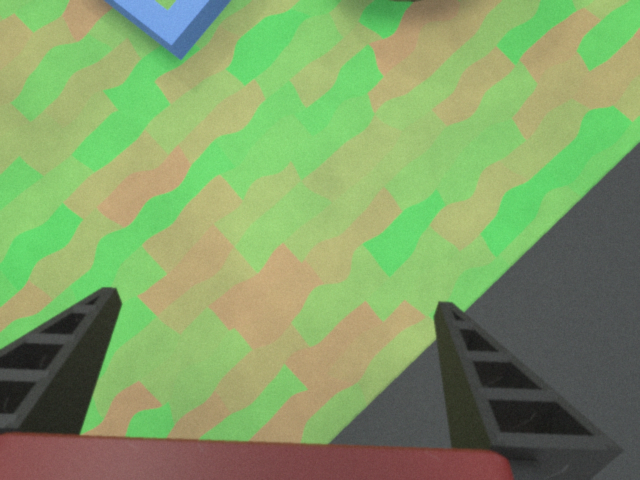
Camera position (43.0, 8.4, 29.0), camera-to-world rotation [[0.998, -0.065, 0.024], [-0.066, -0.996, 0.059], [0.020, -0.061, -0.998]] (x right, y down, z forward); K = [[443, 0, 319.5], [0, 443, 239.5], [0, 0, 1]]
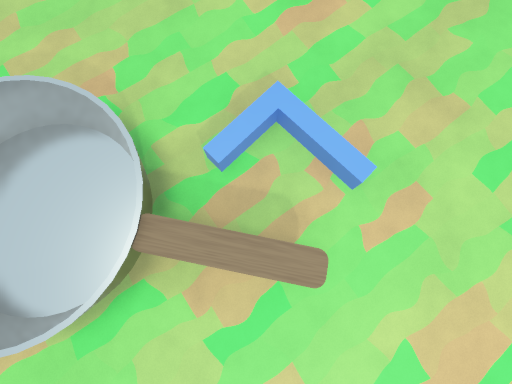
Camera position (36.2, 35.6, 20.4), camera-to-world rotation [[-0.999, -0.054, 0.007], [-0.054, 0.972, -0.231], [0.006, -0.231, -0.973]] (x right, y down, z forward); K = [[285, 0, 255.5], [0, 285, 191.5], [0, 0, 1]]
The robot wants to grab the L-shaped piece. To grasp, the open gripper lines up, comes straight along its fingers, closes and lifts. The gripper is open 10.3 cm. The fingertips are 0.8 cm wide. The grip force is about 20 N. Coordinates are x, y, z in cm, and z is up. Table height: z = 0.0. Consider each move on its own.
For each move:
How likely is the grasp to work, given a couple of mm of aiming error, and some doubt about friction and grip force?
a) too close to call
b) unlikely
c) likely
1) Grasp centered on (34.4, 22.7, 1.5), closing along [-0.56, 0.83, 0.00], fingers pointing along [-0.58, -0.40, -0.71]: b
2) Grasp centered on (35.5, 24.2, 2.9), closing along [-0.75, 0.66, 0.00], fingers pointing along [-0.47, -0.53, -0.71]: b
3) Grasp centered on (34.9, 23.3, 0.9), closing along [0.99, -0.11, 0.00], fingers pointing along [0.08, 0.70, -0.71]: b
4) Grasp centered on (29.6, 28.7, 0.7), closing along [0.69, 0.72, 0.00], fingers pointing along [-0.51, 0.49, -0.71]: c
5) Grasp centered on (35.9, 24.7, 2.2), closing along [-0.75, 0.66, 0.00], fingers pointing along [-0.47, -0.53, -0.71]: a
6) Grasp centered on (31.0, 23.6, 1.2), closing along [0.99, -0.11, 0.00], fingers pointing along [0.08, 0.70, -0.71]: b
